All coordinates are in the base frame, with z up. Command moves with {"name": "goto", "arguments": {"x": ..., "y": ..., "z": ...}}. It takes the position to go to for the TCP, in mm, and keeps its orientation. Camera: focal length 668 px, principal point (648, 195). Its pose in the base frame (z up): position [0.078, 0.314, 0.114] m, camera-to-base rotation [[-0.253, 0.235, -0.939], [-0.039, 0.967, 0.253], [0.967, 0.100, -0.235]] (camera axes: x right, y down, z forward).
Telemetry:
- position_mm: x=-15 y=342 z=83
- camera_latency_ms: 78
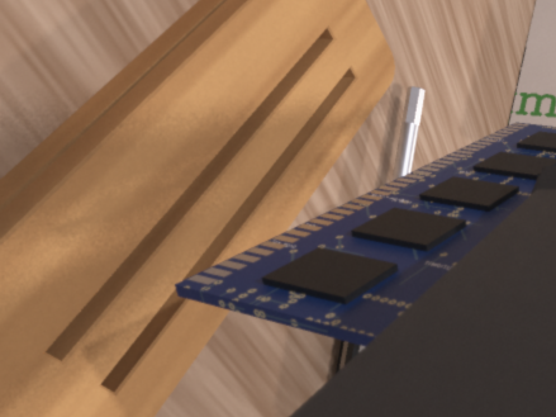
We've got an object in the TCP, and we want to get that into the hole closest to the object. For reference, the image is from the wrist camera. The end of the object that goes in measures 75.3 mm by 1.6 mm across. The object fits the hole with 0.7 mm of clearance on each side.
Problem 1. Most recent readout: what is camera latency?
78 ms
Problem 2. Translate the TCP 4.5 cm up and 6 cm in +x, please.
{"name": "goto", "arguments": {"x": 45, "y": 342, "z": 128}}
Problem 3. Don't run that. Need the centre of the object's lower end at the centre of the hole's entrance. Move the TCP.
{"name": "goto", "arguments": {"x": -15, "y": 342, "z": 48}}
